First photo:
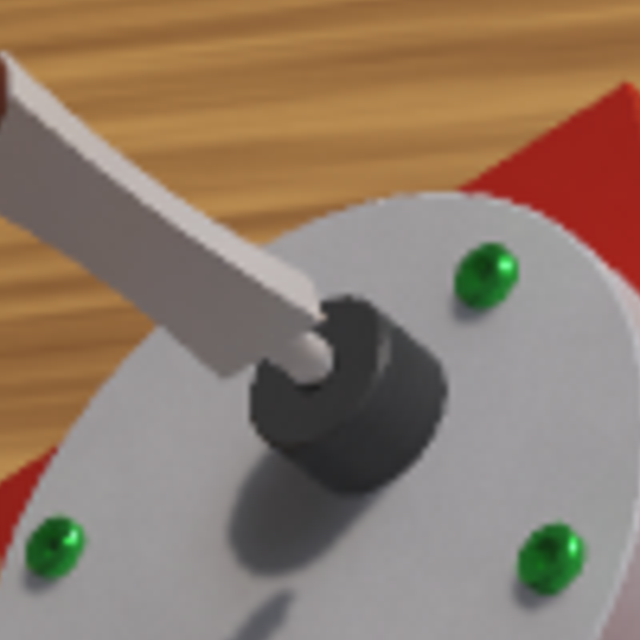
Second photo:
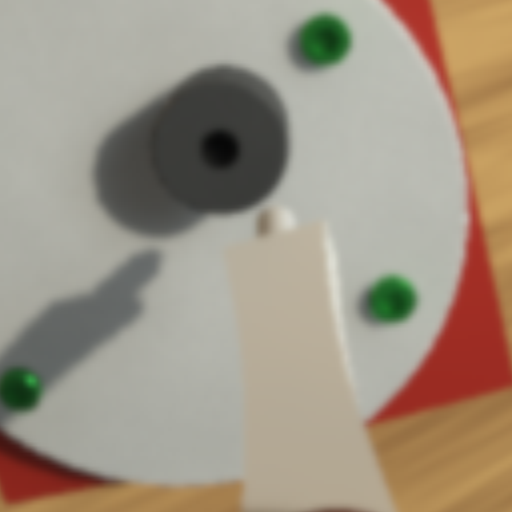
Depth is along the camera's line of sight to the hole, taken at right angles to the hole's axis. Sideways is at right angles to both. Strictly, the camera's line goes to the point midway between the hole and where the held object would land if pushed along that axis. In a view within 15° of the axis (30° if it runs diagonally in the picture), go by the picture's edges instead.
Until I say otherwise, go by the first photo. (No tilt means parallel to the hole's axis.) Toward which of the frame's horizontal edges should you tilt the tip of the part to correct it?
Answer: Toward the bottom edge

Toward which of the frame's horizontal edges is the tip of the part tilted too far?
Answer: Toward the top edge

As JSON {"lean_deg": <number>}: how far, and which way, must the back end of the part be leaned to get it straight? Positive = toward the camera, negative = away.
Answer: {"lean_deg": -8}

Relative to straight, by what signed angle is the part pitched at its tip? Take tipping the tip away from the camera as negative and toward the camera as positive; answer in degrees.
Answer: -8°

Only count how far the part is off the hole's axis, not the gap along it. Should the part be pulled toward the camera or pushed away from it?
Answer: pushed

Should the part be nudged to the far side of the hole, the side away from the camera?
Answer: Yes
